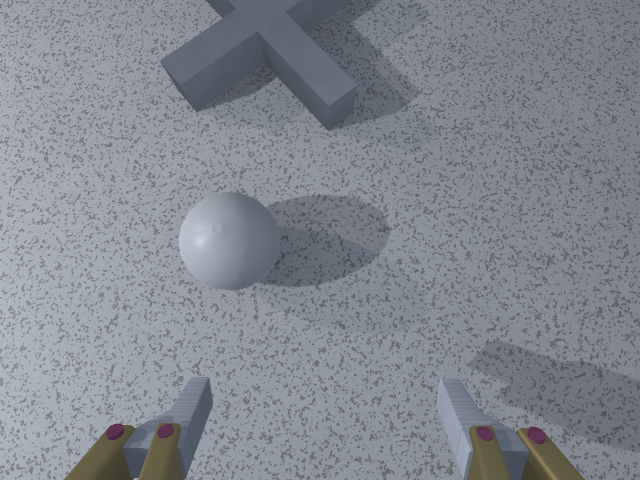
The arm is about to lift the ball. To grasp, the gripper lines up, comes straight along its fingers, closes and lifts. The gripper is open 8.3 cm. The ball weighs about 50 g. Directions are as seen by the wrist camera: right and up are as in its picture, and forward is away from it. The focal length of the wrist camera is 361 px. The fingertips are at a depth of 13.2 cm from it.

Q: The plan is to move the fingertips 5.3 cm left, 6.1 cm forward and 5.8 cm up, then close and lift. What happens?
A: It's held firmly, and lifts cleanly.
